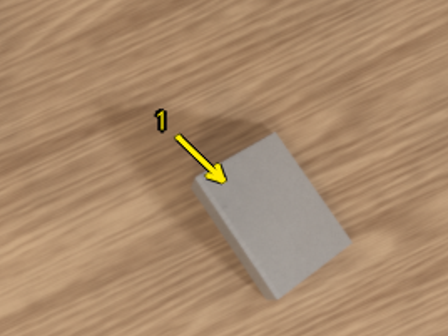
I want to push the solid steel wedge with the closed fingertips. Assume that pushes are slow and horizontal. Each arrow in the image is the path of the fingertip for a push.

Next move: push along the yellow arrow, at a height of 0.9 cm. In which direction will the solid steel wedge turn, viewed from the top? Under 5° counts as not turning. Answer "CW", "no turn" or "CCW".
no turn
